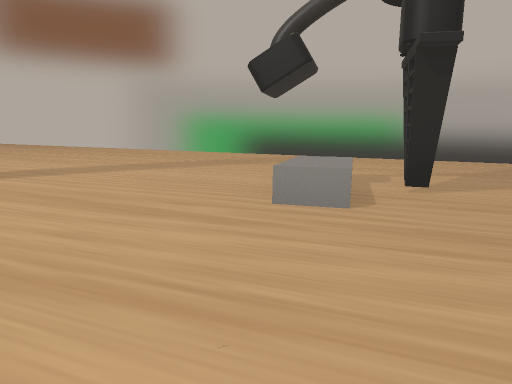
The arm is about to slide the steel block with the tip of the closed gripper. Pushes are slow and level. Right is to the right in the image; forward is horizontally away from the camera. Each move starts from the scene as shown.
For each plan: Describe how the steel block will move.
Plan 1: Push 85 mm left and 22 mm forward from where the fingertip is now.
It slides, and turns counterclockwise by about 40° (seen from above).
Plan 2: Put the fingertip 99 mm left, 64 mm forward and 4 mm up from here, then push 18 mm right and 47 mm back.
It slides, and turns clockwise by about 10° (seen from above).
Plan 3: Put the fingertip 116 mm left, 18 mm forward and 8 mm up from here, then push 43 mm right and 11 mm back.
It slides, and turns clockwise by about 15° (seen from above).
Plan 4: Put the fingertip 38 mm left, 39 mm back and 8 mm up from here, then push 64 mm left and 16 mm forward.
It slides, and turns clockwise by about 45° (seen from above).
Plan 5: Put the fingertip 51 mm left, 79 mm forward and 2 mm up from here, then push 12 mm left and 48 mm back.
It slides along with almost no turn.
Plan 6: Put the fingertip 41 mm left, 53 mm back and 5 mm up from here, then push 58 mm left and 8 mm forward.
It slides, and turns clockwise by about 35° (seen from above).
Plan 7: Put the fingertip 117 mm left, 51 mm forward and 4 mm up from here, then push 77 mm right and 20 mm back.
It slides, and turns clockwise by about 40° (seen from above).
